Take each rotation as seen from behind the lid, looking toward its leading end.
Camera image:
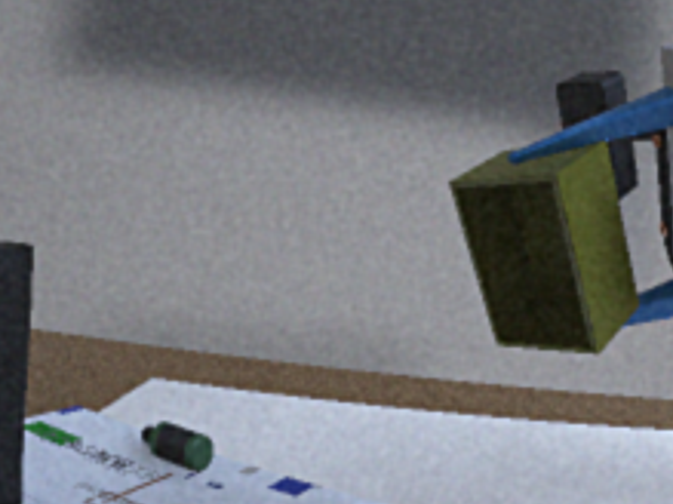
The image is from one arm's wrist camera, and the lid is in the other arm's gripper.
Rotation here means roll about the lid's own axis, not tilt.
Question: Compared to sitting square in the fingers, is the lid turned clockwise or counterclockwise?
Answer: Clockwise

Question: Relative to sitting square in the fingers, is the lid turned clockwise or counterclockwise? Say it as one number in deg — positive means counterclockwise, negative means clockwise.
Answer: -6.6
